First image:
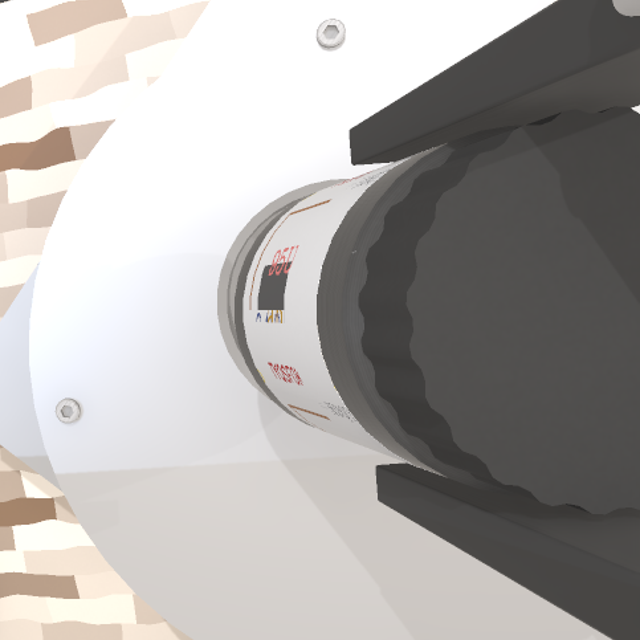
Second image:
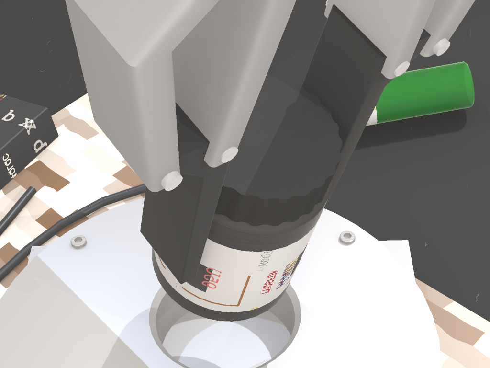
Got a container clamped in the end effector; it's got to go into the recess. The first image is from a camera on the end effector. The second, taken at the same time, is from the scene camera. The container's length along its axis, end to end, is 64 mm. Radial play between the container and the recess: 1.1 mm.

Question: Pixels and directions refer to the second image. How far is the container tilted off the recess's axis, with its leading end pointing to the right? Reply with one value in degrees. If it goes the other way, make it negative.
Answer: -12

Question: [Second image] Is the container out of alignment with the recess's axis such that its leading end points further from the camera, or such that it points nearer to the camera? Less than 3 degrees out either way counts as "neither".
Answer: further

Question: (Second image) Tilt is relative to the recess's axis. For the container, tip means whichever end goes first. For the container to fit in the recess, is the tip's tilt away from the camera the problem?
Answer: Yes
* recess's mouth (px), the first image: (342, 301)
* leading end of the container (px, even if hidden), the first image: (355, 310)
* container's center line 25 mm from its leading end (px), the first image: (424, 310)
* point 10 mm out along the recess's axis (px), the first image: (347, 304)
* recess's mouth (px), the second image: (225, 312)
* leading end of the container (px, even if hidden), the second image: (221, 260)
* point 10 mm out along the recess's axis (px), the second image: (223, 292)
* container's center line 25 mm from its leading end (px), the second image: (236, 216)
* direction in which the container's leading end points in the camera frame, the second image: [-0.19, 0.58, 0.79]
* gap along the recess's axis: 0.025 m
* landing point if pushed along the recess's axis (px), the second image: (224, 313)
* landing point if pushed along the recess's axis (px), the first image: (342, 302)

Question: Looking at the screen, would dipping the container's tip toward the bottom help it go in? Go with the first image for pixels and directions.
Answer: No

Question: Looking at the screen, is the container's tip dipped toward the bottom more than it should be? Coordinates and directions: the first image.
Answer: Yes

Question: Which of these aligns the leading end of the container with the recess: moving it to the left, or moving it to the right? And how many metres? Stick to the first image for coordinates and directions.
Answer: 0.000 m
